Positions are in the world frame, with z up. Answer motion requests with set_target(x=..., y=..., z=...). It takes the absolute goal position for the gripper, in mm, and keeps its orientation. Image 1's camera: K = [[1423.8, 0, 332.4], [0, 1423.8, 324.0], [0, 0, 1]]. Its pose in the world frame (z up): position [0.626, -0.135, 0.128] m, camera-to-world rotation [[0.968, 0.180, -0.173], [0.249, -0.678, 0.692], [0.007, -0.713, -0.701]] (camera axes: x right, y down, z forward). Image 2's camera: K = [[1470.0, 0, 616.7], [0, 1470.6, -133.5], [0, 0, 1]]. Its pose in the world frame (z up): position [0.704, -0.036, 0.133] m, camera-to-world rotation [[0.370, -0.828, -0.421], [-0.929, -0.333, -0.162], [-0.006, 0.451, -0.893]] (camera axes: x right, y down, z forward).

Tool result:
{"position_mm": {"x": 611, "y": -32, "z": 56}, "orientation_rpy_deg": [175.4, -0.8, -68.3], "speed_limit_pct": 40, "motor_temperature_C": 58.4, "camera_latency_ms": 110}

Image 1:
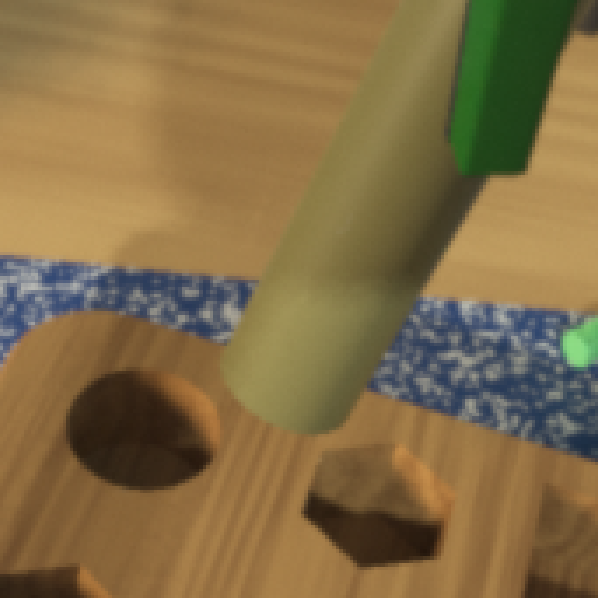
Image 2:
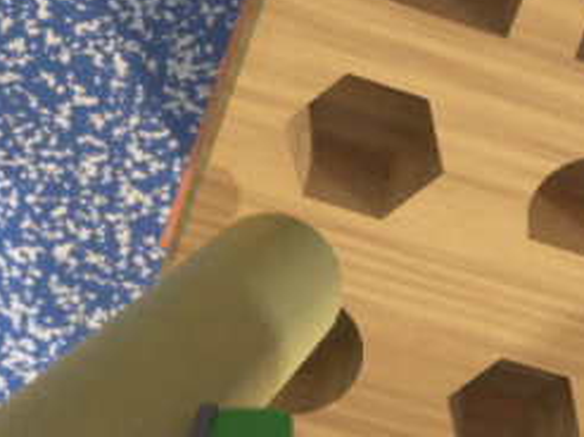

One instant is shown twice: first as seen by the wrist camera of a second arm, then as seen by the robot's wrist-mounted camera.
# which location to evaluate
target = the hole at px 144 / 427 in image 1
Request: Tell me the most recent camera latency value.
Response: 110 ms
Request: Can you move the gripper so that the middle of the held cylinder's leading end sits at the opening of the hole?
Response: set_target(x=597, y=-36, z=50)
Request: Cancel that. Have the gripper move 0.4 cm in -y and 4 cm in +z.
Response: set_target(x=611, y=-36, z=96)
